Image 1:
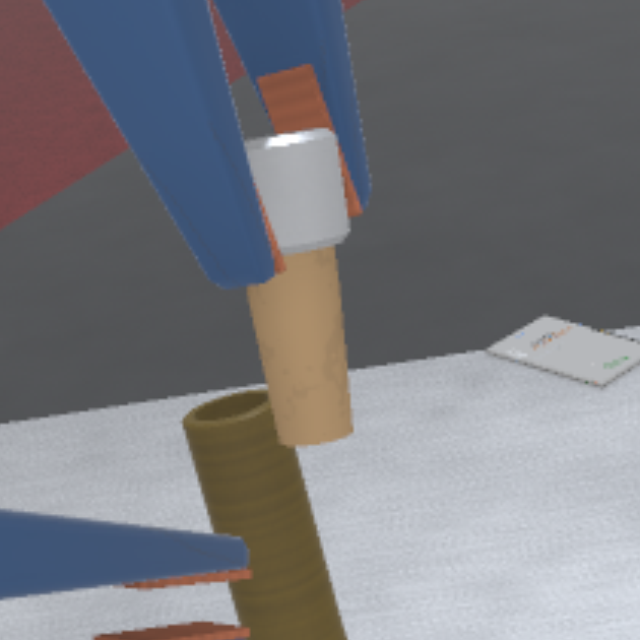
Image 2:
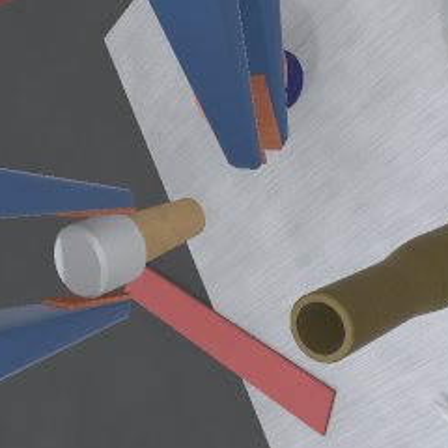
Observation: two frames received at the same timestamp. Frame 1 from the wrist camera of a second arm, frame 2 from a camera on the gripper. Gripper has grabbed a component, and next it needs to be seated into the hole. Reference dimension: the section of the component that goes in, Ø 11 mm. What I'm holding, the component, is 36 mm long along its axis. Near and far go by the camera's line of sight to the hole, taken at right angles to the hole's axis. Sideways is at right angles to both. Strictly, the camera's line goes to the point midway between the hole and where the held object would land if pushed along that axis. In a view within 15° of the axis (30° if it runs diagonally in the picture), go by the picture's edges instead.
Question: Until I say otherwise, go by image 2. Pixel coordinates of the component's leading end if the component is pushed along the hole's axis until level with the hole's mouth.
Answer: (198, 214)

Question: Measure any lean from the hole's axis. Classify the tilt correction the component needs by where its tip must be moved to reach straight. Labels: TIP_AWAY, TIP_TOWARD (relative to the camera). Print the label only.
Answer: TIP_AWAY

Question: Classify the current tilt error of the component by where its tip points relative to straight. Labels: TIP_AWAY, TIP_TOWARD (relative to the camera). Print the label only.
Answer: TIP_TOWARD

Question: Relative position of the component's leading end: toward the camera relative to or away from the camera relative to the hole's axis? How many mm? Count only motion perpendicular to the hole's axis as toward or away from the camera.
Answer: away, 20.1 mm

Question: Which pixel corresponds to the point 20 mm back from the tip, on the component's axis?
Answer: (131, 240)

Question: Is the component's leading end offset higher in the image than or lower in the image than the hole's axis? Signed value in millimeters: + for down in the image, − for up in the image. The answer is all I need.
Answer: -32.2

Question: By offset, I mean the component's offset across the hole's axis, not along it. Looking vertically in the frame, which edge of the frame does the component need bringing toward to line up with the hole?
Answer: The bottom edge

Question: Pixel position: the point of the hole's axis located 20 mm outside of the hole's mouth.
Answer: (270, 353)

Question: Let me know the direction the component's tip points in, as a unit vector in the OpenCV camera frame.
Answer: [0.67, -0.17, 0.72]

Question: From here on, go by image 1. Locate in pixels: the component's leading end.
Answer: (316, 436)

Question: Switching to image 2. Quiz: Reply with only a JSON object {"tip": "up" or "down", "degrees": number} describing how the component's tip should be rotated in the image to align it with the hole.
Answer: {"tip": "down", "degrees": 5}

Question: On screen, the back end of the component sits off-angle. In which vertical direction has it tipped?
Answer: Down

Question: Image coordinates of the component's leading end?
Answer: (189, 216)

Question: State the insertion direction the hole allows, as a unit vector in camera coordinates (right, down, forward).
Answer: [0.65, -0.06, 0.75]

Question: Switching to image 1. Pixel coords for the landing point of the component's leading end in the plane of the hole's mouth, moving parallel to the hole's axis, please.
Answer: (322, 460)

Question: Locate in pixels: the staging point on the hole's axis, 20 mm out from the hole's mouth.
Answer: (194, 275)

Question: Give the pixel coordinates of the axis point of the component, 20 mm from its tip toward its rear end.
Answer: (290, 274)

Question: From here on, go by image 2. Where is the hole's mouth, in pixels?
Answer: (320, 328)

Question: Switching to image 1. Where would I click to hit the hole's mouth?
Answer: (231, 406)
